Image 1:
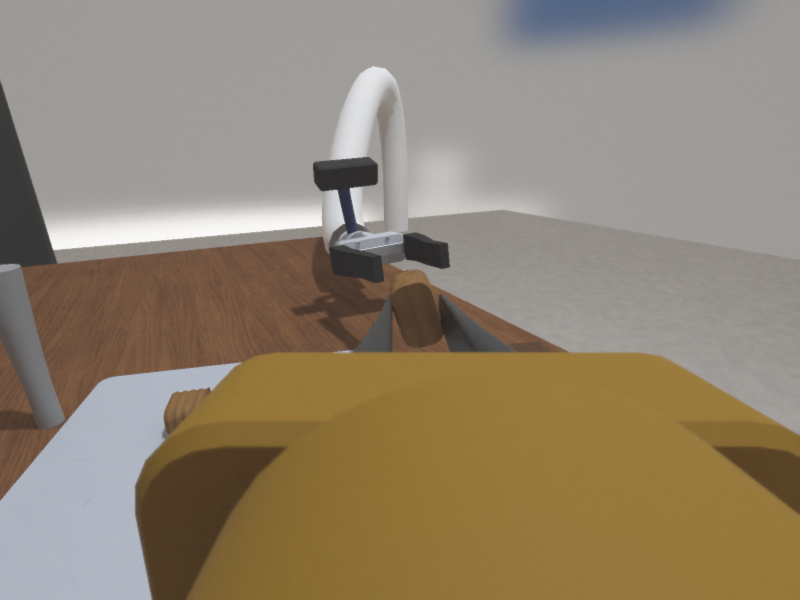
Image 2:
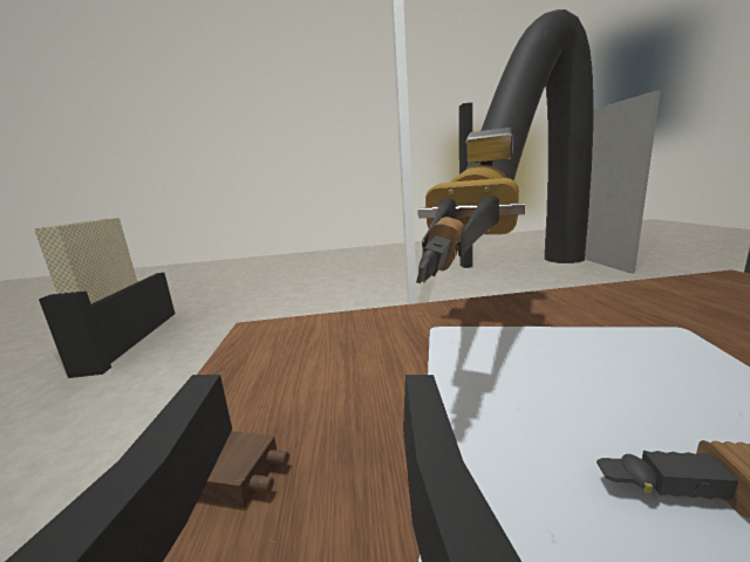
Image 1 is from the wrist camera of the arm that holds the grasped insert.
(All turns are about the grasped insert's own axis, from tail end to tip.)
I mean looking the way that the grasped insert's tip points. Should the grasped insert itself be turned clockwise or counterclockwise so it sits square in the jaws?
clockwise
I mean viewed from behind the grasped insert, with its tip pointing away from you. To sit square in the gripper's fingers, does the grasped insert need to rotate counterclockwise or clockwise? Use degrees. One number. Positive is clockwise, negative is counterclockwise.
17.7
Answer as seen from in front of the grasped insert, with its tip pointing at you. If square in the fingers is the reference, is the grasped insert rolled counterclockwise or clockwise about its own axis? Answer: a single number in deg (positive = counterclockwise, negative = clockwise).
-17.7
